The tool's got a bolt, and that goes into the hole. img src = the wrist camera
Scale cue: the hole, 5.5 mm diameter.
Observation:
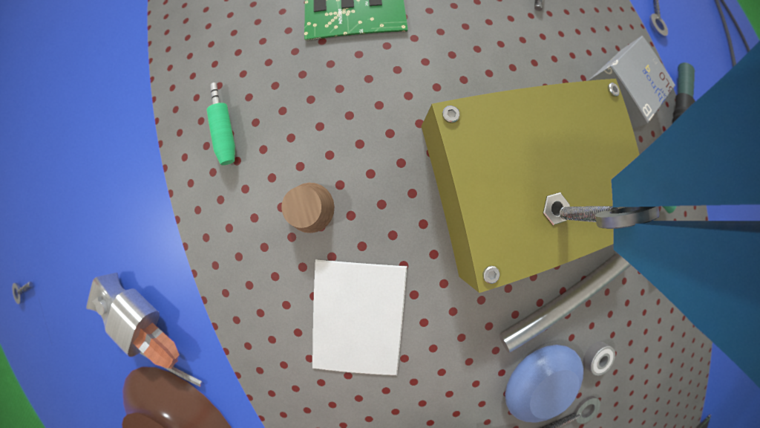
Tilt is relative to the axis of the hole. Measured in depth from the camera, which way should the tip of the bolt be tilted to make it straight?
Toward the camera
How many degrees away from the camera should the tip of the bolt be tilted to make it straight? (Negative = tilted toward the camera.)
-5.9°
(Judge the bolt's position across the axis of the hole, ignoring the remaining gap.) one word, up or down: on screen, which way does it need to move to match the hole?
up
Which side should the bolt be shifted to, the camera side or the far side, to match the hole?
The camera side, 2.4 mm.
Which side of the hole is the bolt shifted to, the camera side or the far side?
The far side, 2.4 mm.
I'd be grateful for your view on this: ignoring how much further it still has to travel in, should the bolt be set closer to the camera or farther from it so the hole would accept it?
closer
